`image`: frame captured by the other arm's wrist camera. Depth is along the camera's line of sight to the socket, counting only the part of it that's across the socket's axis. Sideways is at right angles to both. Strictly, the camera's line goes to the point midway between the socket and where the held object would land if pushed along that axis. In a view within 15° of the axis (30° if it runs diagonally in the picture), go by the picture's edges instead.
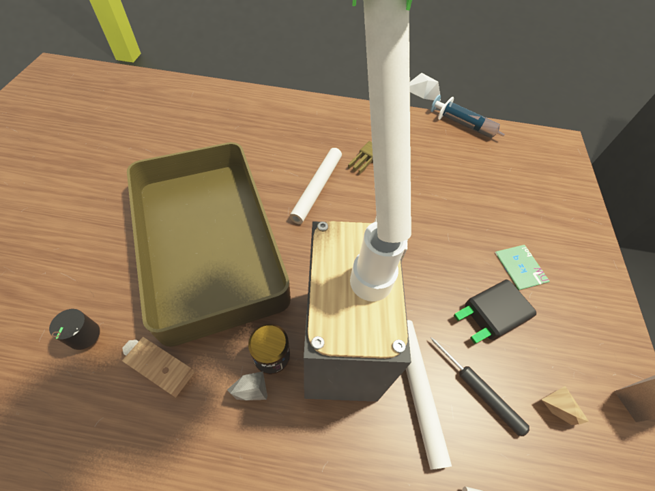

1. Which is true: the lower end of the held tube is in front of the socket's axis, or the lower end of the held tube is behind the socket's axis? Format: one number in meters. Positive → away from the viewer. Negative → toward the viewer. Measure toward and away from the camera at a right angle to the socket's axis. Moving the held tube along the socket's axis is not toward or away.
-0.004
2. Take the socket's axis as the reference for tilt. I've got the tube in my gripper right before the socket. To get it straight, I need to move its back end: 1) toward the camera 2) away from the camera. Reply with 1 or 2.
1
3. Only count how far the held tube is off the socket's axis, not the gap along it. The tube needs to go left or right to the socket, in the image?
Left
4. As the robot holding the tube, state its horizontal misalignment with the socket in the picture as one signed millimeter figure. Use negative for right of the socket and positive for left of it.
-3 mm
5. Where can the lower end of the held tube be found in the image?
(394, 234)
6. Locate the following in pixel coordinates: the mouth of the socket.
(385, 238)
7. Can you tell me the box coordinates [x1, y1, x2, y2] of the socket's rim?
[369, 225, 401, 251]
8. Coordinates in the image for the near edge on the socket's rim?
(381, 250)
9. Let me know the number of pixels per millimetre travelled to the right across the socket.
2.1
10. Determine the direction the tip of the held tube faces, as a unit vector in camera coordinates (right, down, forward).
[0.12, 0.87, 0.48]
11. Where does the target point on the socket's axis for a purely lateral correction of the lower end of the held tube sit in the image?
(389, 225)
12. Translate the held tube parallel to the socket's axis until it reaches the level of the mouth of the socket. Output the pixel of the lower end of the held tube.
(389, 246)
